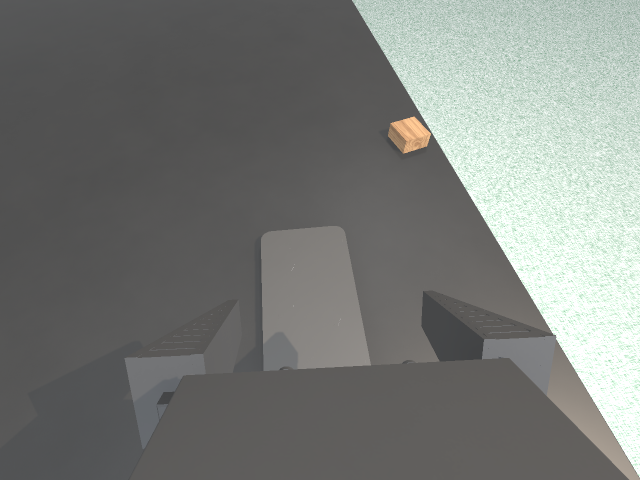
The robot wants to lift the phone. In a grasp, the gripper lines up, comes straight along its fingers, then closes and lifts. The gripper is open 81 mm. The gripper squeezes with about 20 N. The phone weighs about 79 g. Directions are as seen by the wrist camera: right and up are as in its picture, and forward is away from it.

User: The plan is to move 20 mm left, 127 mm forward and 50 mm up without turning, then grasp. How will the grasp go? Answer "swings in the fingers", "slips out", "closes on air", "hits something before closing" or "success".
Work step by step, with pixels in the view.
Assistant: Open fingertips: (251, 220) and (351, 217)
Their height above the table: 30 mm
Way in: clear.
Between the pads: nothing. They close 18 mm to the side of it.
Answer: closes on air

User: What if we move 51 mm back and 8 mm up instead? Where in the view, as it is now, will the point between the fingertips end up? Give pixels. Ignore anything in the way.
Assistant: (338, 324)

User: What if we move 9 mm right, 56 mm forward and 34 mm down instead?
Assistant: (343, 350)

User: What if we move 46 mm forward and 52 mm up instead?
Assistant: (329, 206)

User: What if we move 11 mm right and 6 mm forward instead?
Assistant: (354, 310)

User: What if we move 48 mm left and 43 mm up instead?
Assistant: (225, 215)

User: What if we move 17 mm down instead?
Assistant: (332, 351)

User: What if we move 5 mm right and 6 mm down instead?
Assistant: (343, 327)

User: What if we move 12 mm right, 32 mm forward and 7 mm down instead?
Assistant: (352, 313)
